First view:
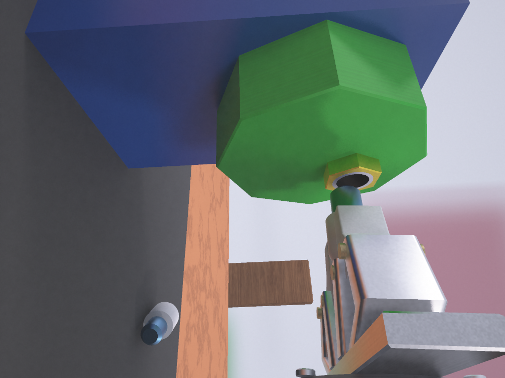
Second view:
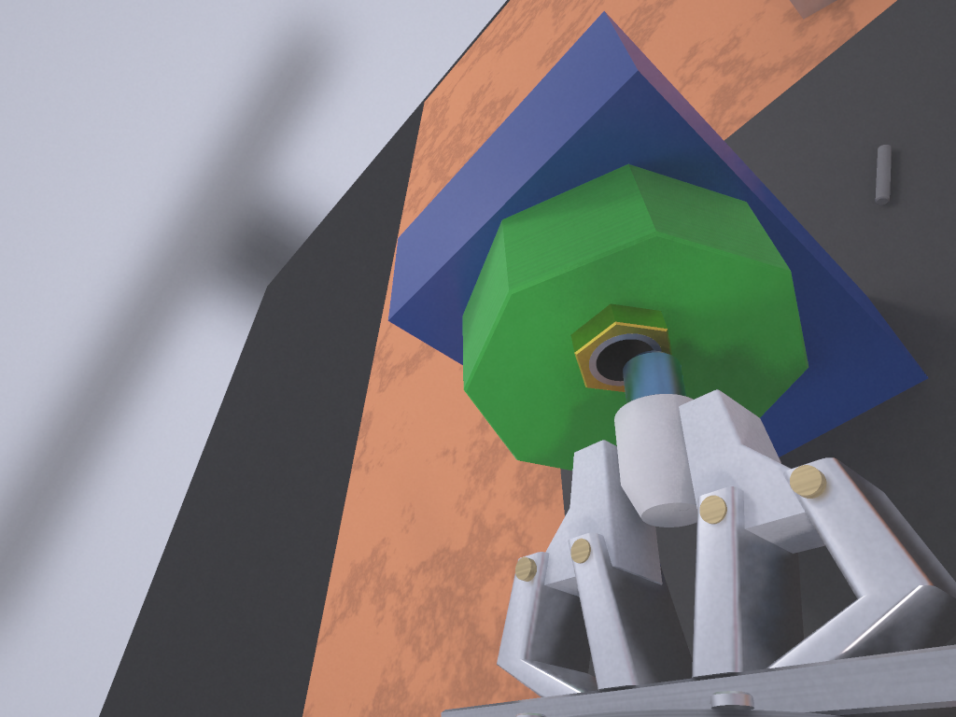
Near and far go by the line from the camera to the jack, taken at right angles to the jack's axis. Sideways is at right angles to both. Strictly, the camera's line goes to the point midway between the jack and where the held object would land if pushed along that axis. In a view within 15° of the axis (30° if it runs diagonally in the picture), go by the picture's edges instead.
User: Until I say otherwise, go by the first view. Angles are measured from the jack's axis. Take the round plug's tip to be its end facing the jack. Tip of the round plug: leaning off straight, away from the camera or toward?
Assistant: Away
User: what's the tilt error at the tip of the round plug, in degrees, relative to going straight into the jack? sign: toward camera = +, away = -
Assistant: -11°
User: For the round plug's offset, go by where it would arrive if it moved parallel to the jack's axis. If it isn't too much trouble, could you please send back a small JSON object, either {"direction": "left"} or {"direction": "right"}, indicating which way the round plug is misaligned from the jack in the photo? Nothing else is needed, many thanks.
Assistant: {"direction": "left"}
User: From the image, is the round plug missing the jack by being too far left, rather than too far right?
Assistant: Yes
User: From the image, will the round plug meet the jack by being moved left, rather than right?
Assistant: No
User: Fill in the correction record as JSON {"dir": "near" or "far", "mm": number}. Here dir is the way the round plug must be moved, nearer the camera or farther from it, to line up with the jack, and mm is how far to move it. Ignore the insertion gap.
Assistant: {"dir": "near", "mm": 3.3}
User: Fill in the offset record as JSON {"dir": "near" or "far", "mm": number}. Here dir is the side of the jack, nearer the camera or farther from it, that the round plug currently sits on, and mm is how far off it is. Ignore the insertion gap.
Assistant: {"dir": "far", "mm": 3.3}
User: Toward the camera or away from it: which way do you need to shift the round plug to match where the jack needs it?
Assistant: Toward
